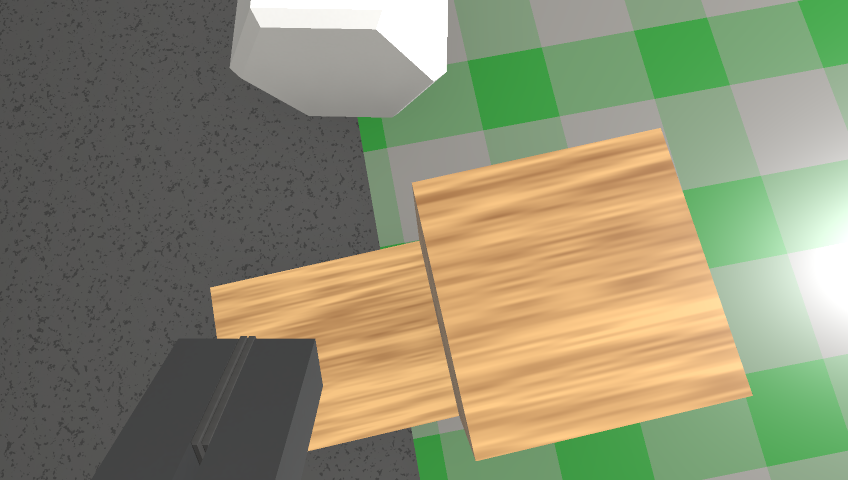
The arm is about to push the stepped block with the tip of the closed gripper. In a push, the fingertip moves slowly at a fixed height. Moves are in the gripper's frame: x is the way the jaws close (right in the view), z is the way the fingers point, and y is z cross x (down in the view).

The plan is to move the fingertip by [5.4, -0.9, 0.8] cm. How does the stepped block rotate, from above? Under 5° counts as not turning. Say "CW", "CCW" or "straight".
straight
